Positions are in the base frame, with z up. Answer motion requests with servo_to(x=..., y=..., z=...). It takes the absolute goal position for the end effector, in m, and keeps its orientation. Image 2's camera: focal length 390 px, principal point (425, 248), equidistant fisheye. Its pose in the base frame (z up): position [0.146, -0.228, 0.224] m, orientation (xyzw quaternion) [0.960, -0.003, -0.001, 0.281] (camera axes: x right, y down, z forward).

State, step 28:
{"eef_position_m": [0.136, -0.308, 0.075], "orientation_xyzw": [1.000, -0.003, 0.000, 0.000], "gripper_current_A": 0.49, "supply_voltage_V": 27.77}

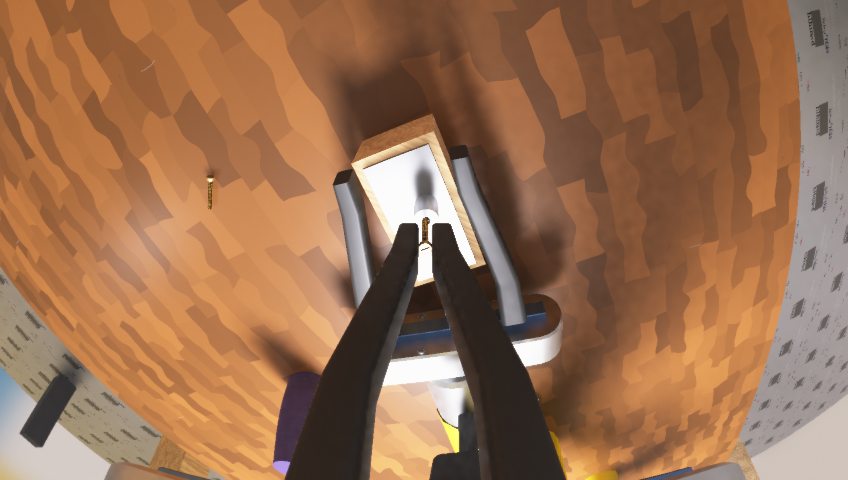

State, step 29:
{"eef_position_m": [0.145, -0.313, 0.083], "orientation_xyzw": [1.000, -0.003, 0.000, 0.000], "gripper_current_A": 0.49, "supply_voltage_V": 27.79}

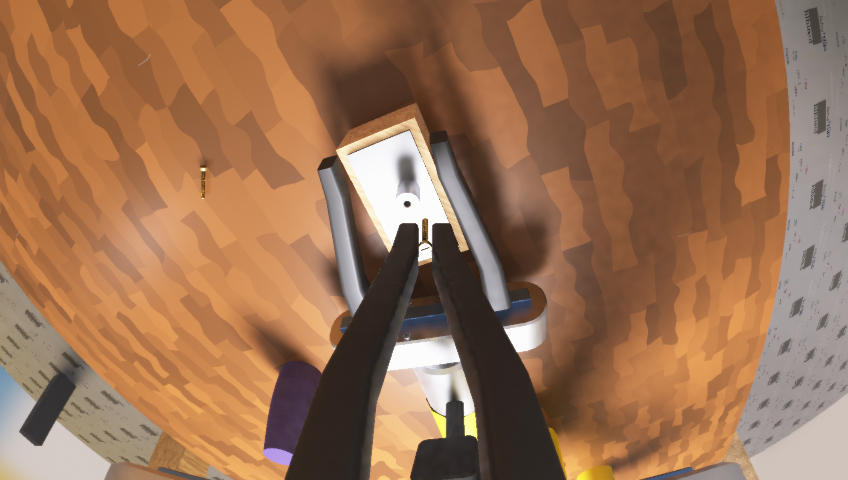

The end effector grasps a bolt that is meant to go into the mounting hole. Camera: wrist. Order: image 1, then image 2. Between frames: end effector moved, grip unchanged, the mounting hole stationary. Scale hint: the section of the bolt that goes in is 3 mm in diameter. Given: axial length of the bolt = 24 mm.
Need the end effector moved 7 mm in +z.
servo_to(x=0.145, y=-0.313, z=0.090)
